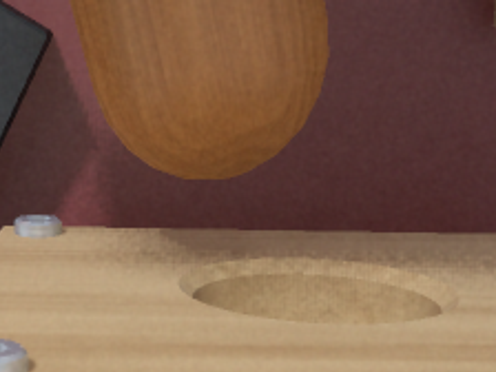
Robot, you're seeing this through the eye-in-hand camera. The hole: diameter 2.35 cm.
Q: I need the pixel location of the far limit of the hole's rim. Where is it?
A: (313, 261)
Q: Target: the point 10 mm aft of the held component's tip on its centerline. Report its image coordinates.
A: (210, 66)
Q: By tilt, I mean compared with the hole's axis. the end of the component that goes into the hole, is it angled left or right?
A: right
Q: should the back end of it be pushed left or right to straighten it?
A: right
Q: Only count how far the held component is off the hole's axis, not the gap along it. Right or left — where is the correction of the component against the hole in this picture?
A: Right
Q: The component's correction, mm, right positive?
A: 9.0 mm
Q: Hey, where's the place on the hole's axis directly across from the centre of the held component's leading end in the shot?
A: (326, 189)
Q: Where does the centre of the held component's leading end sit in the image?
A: (232, 171)
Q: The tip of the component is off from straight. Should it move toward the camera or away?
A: toward
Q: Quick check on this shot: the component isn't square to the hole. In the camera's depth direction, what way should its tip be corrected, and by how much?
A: Toward the camera, 6°
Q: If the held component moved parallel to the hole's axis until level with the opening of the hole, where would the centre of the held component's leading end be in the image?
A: (226, 261)
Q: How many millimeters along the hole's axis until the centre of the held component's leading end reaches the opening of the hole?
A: 8.8 mm
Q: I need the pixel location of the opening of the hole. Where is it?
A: (316, 287)
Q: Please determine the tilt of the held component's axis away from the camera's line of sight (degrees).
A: 78
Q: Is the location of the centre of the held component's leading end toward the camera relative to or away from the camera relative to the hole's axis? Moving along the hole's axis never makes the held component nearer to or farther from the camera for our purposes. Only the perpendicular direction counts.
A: Away
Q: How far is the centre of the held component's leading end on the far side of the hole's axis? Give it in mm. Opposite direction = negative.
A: 9.6
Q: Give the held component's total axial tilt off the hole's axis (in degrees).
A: 17
